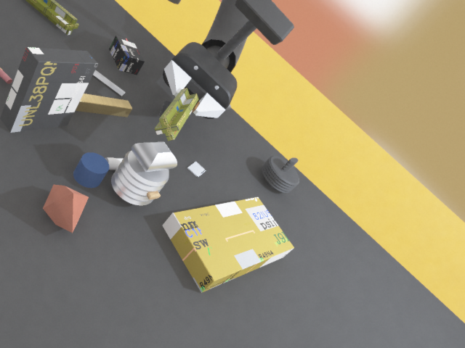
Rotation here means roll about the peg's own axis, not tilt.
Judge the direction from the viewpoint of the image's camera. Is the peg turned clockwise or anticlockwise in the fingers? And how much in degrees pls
Clockwise, 31 deg

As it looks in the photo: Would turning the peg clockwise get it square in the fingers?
No

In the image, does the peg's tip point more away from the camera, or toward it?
Toward

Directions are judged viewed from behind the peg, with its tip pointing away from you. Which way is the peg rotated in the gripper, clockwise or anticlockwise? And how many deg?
Anticlockwise, 31 deg
